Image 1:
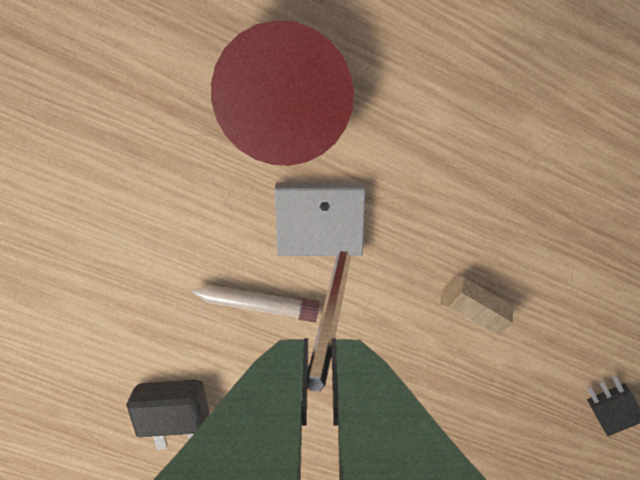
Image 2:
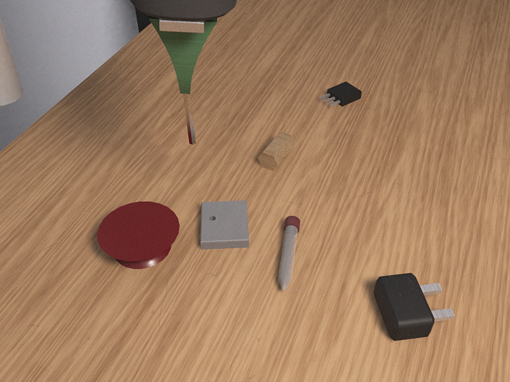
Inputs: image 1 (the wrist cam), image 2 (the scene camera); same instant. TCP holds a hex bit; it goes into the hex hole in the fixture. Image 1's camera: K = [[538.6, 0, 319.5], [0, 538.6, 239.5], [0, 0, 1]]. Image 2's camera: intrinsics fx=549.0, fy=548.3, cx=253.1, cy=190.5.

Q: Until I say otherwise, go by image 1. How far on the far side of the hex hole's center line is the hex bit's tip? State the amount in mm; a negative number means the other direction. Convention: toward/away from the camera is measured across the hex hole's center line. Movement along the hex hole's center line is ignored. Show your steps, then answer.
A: Image 1: tip at (343, 256), hex hole at (324, 206)
Image 2: tip at (192, 142), hex hole at (212, 218)
Let g be the gap along the axis, d the offset away from image 1's camera, and s the offset to the right in image 1
s ≈ 7.1 mm
In image 1 it looks 19.0 mm out along the axis: 0.38 g + 0.92 d - 0.03 s = 19.0
In image 2 it looks 57.2 mm out along the axis: 0.7 g - 0.01 d + 0.71 s = 57.2
Solving: g = 74.4 mm, d = -9.8 mm
So: -9.8
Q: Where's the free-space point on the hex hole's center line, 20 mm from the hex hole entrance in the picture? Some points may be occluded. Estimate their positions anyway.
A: (325, 222)
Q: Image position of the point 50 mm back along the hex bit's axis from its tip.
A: (326, 335)
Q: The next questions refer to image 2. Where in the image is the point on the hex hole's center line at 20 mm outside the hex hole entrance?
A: (211, 200)
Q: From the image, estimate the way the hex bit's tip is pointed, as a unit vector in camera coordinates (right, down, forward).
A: [0.00, 0.63, 0.78]
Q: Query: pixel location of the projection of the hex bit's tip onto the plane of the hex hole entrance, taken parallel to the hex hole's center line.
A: (200, 213)
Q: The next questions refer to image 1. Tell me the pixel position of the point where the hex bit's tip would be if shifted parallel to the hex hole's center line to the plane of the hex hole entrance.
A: (338, 187)
